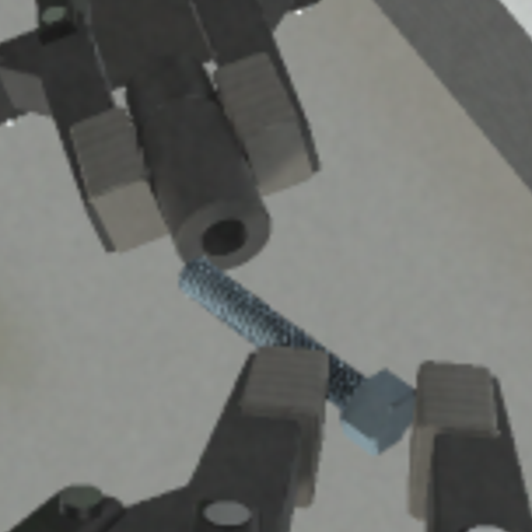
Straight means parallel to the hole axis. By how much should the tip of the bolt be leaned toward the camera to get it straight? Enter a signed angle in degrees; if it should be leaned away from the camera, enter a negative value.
-5°

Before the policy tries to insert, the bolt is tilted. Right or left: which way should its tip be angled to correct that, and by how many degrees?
Right, 27 degrees

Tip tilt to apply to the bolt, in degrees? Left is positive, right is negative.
-27°

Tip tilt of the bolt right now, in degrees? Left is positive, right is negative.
+27°

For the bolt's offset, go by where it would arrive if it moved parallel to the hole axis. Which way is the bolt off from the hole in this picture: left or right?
left

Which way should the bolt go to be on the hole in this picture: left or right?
right
